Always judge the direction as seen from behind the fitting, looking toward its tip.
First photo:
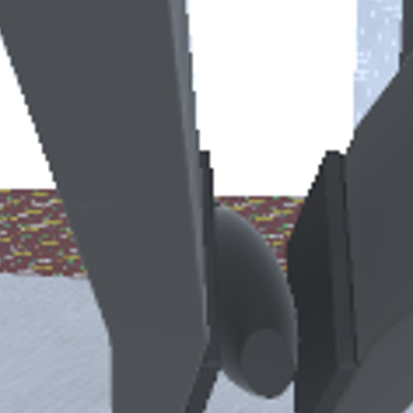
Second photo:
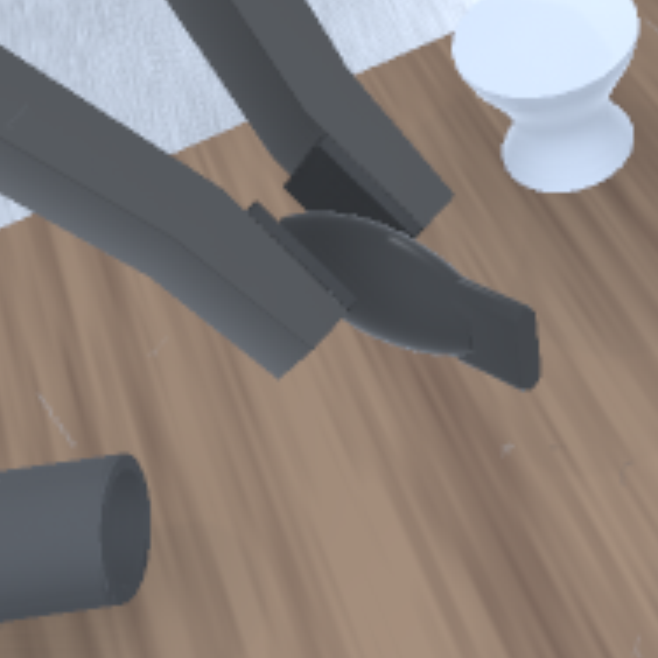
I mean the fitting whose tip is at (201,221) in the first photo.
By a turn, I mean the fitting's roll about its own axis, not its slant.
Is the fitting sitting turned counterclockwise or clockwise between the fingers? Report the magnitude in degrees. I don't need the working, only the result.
counterclockwise, 19 degrees
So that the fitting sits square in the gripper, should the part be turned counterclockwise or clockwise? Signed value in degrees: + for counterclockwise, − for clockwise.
-19
